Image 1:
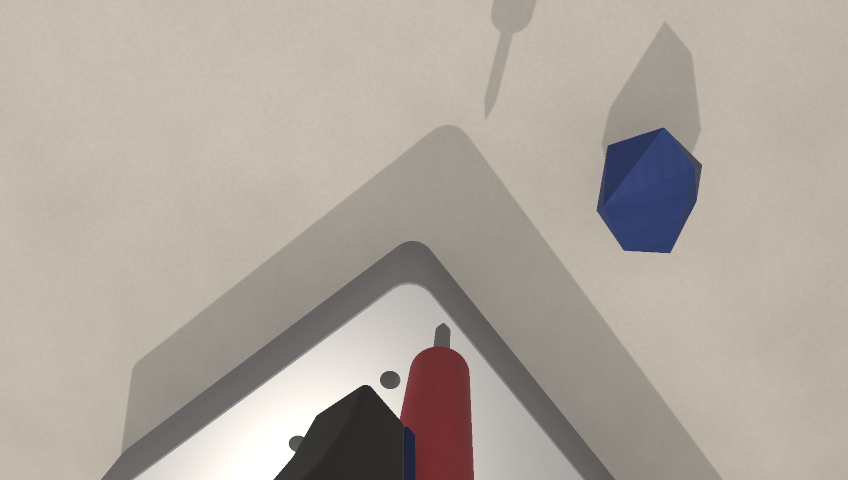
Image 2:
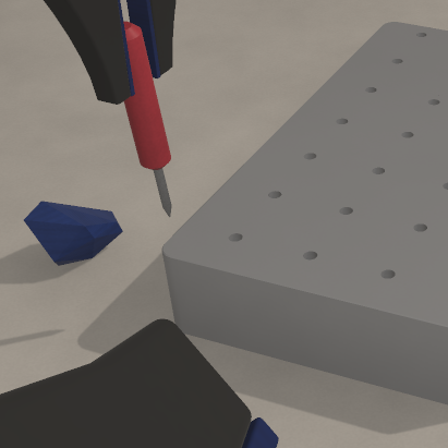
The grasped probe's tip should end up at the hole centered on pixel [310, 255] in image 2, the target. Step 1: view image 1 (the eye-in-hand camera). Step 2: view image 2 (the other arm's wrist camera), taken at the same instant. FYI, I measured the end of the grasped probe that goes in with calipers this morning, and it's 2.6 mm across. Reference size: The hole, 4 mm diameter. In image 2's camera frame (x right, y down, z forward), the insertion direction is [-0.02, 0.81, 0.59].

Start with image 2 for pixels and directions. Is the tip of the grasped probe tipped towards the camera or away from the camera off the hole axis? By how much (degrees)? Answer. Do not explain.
away, 5°
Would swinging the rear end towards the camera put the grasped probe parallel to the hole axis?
no
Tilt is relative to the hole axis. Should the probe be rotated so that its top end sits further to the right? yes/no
yes
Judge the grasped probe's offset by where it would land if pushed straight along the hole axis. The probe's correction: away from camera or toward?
Toward the camera.
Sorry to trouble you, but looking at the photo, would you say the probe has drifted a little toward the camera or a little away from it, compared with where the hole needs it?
away
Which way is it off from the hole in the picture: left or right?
Left
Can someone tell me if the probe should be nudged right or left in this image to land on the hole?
It should be nudged right.
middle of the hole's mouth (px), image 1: (298, 444)
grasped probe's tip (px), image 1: (443, 323)
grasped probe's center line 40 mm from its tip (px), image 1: (432, 455)
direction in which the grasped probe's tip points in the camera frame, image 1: [0.06, -0.20, 0.98]
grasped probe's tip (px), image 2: (169, 216)
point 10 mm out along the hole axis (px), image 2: (307, 226)
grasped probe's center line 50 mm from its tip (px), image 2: (132, 67)
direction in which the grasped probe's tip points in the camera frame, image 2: [0.01, 0.75, 0.66]
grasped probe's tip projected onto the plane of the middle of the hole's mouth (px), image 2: (172, 235)
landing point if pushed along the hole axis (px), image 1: (442, 309)
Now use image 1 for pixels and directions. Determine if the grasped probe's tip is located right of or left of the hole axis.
right
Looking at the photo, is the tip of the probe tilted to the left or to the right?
To the right.
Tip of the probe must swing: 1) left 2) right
1
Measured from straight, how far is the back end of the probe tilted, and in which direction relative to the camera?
4°, toward the camera
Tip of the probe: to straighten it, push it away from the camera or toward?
Toward
